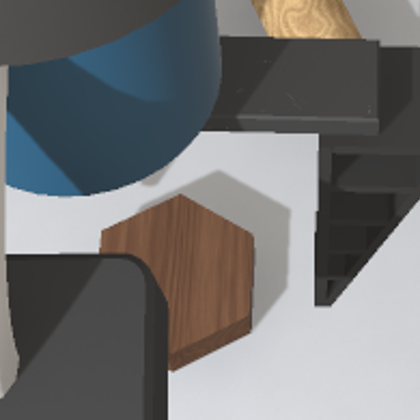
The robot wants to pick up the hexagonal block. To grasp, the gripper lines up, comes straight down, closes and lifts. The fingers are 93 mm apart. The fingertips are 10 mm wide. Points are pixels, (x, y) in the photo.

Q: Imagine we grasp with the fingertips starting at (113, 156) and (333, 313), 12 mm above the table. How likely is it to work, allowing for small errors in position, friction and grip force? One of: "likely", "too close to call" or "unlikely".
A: too close to call
